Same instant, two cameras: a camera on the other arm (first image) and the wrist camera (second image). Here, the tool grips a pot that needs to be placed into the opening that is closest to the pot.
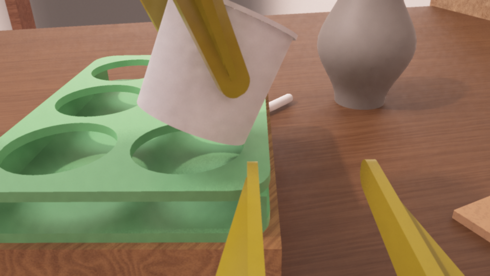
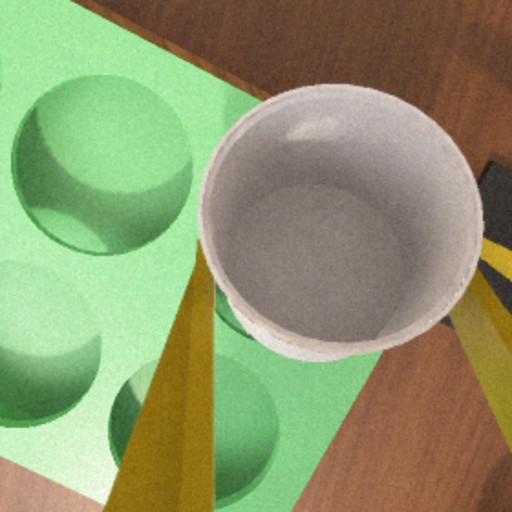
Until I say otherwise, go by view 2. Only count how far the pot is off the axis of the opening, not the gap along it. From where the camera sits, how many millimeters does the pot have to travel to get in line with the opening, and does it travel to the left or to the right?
6 mm, to the left

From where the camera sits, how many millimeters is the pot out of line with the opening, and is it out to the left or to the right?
6 mm, to the right

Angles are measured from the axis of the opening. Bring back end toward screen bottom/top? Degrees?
Toward screen bottom, 27.2°

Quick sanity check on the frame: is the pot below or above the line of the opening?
Above

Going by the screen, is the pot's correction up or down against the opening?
The correction is down on the screen.

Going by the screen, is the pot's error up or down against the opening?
The error is up on the screen.

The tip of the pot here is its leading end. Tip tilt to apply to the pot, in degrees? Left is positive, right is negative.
+2.0°

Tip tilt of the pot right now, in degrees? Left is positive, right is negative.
-2.0°
